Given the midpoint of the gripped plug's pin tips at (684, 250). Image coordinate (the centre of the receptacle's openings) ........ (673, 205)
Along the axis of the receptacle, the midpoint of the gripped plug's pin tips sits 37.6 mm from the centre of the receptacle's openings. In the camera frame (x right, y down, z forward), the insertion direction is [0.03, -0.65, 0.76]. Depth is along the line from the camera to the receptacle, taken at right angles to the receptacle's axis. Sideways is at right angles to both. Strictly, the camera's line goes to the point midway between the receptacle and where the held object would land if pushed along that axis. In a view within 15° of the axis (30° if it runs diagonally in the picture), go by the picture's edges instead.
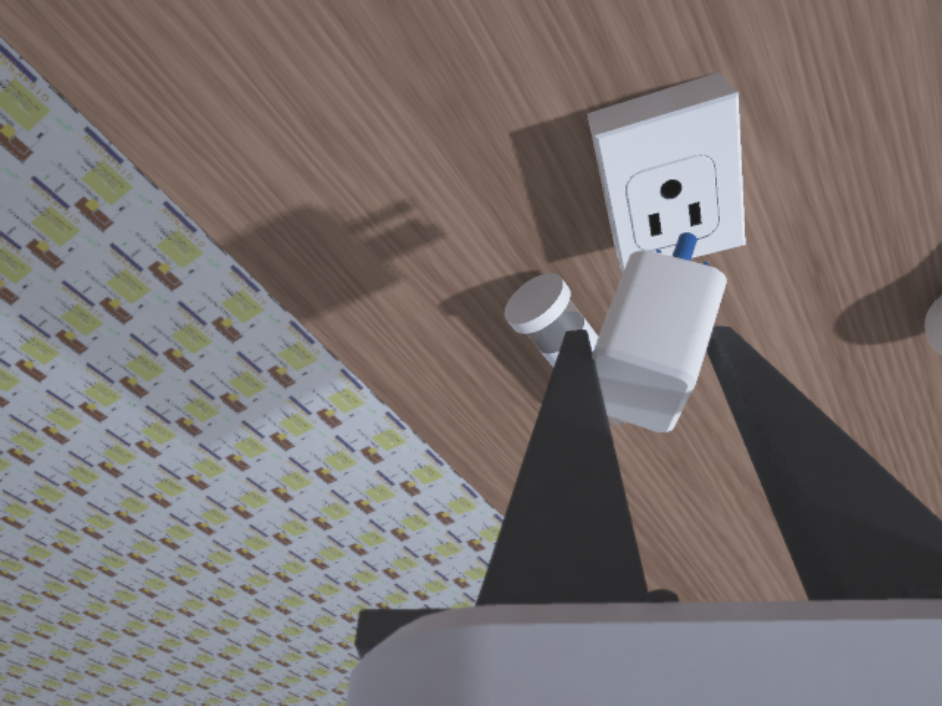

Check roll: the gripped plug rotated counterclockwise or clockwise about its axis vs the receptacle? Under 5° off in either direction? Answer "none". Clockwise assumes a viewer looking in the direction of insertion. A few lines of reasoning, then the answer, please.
Across its leading end, its midline runs from (657, 244) to (711, 257)
Matched to the receptacle, that would run from (657, 248) to (712, 252)
So it's rolled about 16° clockwise
So: clockwise

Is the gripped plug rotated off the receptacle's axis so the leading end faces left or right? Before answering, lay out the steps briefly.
Leading end at (684, 250)
30 mm back along its center line: (652, 344)
If it were straight, that would be at (714, 318)
The difference has a component of 69.2 px left
At about 4.4 px/mm, that's 69.2 / 4.4 = 15.7 mm
Its tail end leans asin(15.7 / 30) = 32° that way, so its leading end points right
So: right

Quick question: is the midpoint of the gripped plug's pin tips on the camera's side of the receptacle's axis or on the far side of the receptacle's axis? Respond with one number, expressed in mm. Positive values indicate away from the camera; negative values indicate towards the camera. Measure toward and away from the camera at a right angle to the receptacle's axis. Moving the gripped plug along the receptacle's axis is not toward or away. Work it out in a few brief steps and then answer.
Leading end at (684, 250), receptacle at (673, 205)
Gap along the axis ≈ 37.6 mm
Pushed straight in, it lands at (656, 188)
Its miss has a component of 22.9 px towards the camera
Scale that way ≈ 2.74 px/mm
Offset = 22.9 / 2.74 = 8.4 mm
So: -8.4

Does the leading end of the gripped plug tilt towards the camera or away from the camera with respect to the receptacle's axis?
towards
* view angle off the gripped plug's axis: 53°
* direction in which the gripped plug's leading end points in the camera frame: [0.40, -0.84, 0.37]
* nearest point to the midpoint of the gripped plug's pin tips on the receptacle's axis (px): (703, 269)
